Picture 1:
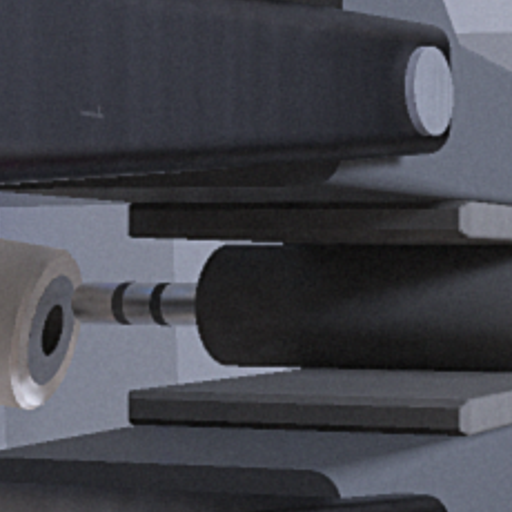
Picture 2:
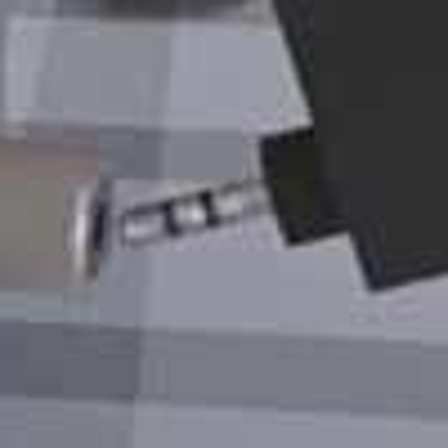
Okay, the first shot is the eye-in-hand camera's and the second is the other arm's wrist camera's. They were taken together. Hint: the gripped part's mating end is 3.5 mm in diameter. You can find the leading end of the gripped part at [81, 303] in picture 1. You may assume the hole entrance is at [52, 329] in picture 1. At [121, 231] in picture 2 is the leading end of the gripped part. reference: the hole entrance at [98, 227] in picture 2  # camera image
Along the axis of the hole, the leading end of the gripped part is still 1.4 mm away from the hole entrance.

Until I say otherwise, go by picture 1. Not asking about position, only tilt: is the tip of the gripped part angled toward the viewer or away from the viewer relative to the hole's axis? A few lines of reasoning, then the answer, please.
If it were straight, the gripped part would be seen about 71° from end-on
It's seen about 52° from end-on
Its back end leans 71 - 52 = 19° toward the viewer, so its tip points away from the viewer
So: away
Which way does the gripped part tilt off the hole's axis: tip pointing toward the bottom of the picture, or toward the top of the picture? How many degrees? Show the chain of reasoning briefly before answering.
Tip at [81, 303]
30 mm back along its center line: [415, 307]
If it were straight, that would be at [444, 365]
The difference has a component of 48.9 px toward the top of the picture
At about 12.35 px/mm, that's 48.9 / 12.35 = 4.0 mm
Its back end leans asin(4.0 / 30) = 8° that way, so its tip points toward the bottom of the picture
So: down, 8°
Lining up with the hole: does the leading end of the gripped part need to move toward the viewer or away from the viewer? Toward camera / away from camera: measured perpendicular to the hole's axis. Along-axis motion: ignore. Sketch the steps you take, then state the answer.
Picture 1: tip at [81, 303], hole at [52, 329]
Picture 2: tip at [121, 231], hole at [98, 227]
Let g be the gap along the axis, d the offset away from picture 1's camera, and s the offset downward in picture 1
s ≈ -2.6 mm
In picture 1 it looks 1.7 mm out along the axis: 0.94 g + 0.34 d = 1.7
In picture 2 it looks 0.1 mm across the axis (down is positive): 0.94 d + 0.33 s = 0.1
Solving: g = 1.4 mm, d = 1.0 mm
So: toward
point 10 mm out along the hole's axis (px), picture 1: [176, 351]
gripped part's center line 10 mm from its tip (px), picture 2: [231, 203]
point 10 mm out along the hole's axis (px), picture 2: [211, 242]
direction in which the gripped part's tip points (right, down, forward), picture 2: [-0.94, 0.27, 0.22]
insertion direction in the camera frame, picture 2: [-0.95, -0.08, 0.30]
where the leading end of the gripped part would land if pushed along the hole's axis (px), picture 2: [105, 229]
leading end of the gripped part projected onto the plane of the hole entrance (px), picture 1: [63, 300]
